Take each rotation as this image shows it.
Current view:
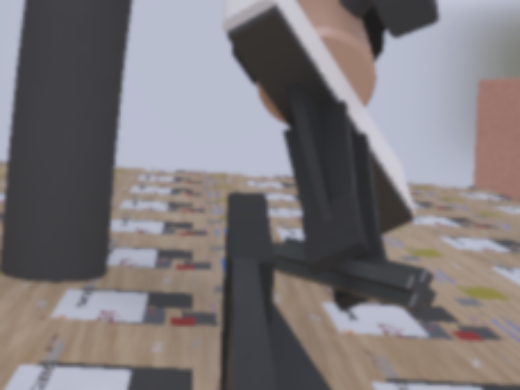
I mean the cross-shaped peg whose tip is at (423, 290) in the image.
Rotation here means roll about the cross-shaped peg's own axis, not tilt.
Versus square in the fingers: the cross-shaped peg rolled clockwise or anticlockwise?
Anticlockwise
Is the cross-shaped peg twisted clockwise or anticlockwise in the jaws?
Anticlockwise
